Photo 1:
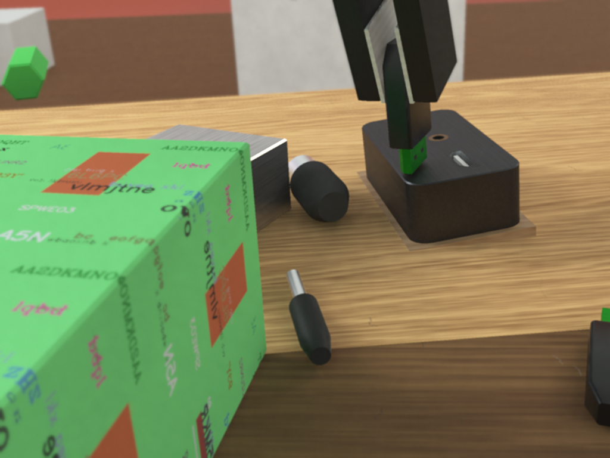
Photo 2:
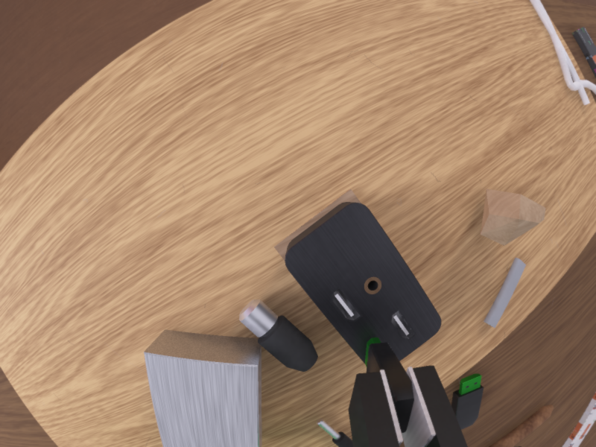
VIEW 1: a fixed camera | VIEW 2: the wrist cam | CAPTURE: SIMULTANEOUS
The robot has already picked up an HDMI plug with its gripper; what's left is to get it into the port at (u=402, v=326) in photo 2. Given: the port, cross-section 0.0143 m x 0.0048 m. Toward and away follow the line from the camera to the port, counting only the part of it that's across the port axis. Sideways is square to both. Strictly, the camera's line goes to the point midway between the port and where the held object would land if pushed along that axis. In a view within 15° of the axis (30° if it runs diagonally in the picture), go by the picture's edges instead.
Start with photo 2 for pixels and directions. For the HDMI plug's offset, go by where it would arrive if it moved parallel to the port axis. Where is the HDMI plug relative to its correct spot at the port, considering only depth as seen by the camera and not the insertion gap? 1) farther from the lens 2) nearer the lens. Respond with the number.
1

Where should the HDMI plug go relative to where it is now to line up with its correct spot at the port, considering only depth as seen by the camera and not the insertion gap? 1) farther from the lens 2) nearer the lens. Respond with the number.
2

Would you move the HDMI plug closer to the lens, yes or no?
Yes

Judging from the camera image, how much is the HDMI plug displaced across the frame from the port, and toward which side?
16 mm toward the left

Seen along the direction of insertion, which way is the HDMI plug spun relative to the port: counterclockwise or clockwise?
It's spun clockwise.
